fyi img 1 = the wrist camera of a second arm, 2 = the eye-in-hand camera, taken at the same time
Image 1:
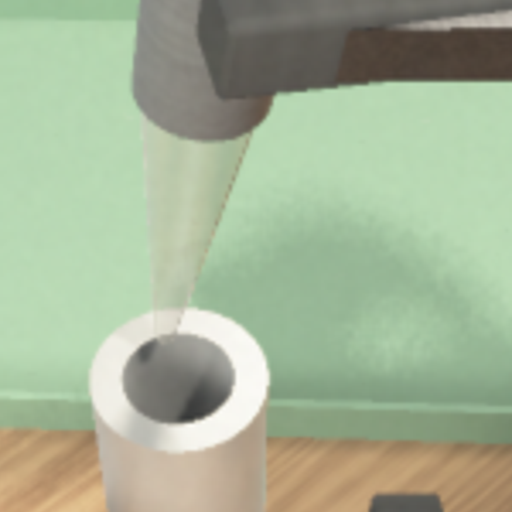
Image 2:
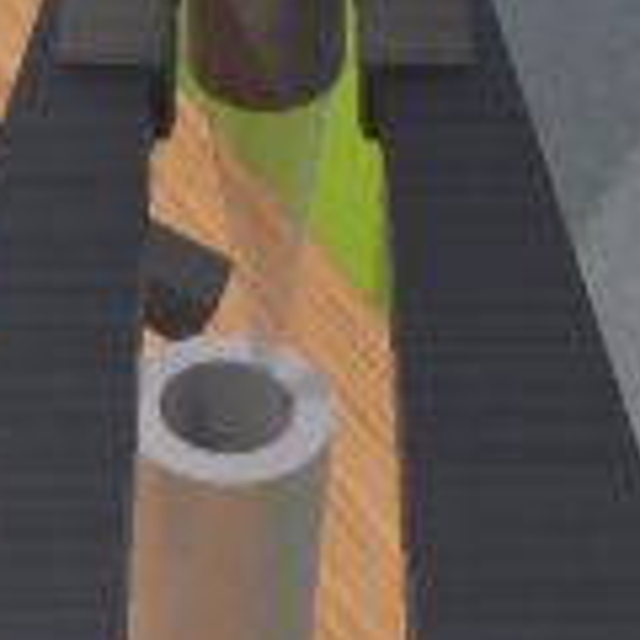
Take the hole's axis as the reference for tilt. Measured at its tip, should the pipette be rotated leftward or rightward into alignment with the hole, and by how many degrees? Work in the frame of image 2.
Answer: Leftward, 3°
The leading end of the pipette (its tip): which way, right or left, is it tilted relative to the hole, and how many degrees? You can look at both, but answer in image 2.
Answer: Right, 3°
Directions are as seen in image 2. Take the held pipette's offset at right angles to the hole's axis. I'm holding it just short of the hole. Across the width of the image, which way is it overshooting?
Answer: To the right.
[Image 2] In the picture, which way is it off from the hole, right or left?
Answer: right
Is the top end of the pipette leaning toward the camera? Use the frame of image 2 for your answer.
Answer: Yes
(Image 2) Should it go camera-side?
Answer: Yes.
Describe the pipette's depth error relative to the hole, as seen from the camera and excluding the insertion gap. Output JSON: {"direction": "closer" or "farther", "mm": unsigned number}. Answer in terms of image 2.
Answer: {"direction": "farther", "mm": 1}
